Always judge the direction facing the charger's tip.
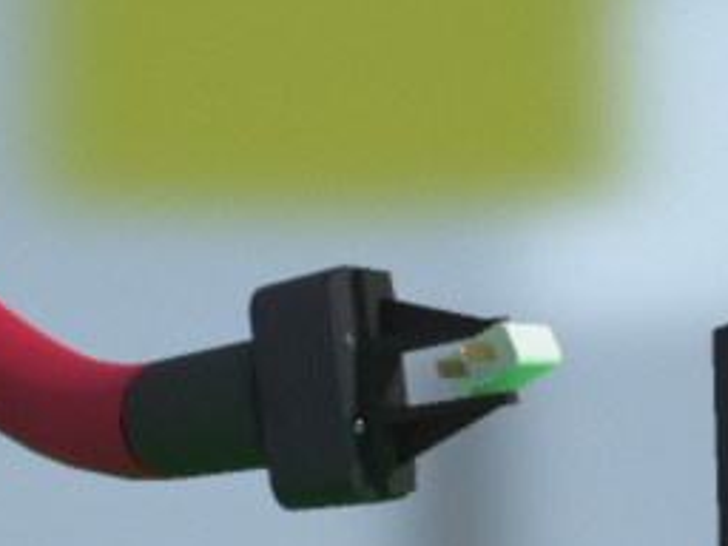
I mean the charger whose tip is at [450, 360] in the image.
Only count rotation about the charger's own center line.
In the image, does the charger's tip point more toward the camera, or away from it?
Toward
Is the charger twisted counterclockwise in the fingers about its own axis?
Yes
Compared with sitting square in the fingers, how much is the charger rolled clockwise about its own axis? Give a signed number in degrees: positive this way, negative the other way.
-19.2
